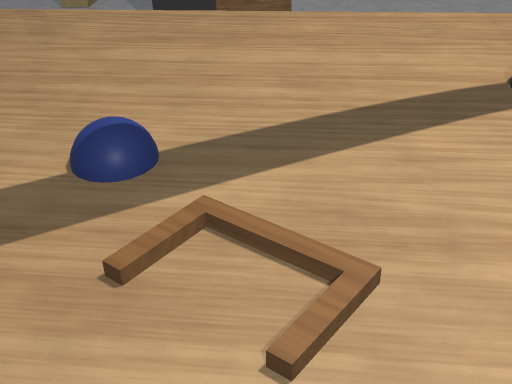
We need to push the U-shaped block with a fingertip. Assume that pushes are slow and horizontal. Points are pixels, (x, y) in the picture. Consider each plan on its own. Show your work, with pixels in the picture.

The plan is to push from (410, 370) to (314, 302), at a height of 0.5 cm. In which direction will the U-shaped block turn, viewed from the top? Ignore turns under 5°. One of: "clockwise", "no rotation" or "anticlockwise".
Center of mass: (254, 259)
The line of the push goes through the center of mass.
That leaves almost no lever to turn it.
Answer: no rotation

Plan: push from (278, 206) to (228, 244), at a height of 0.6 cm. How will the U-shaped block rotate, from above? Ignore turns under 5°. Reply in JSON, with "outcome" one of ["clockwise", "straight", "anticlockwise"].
Center of mass: (254, 259)
Looking along the push, its line passes 2.0 cm right of the center of mass.
Pushing on the right turns it counterclockwise.
Answer: {"outcome": "anticlockwise"}

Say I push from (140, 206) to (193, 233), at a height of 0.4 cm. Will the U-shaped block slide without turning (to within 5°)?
Center of mass: (254, 259)
Looking along the push, its line passes 0.1 cm right of the center of mass.
That leaves almost no lever to turn it.
Answer: Yes

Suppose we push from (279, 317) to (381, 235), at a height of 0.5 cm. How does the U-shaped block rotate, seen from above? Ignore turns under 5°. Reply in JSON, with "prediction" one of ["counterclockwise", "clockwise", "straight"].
Center of mass: (254, 259)
Looking along the push, its line passes 4.0 cm right of the center of mass.
Pushing on the right turns it counterclockwise.
Answer: {"prediction": "counterclockwise"}

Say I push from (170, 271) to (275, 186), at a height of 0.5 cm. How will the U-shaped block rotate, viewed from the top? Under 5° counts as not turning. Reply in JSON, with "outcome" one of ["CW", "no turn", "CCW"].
Center of mass: (254, 259)
Looking along the push, its line passes 3.3 cm left of the center of mass.
Pushing on the left turns it clockwise.
Answer: {"outcome": "CW"}
